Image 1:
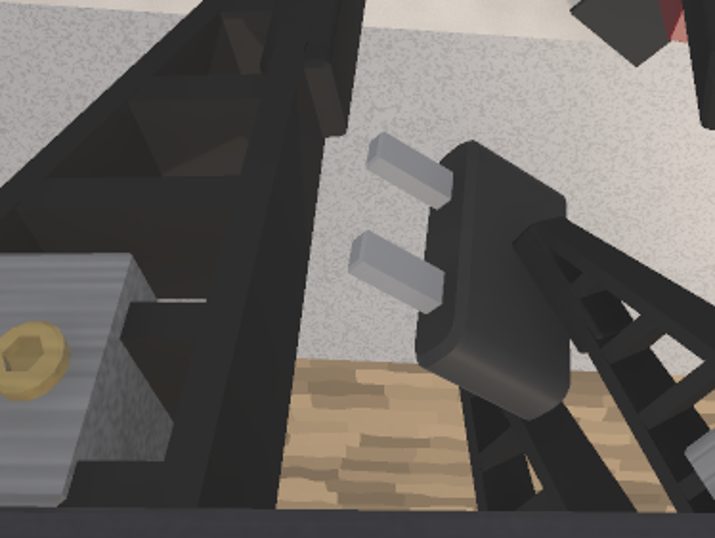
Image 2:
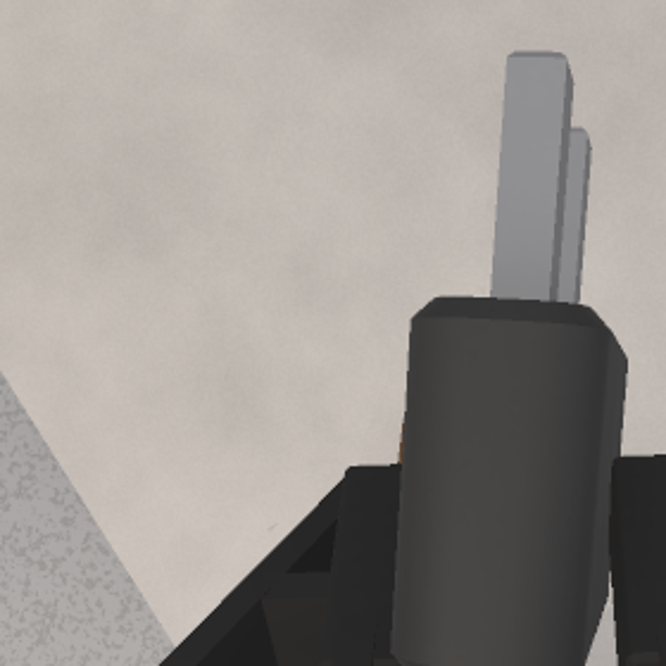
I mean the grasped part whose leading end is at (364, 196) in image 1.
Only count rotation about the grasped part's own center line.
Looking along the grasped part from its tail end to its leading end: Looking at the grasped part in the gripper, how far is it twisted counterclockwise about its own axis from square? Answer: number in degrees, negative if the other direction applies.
5
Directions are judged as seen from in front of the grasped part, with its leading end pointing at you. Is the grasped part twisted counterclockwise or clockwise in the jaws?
clockwise
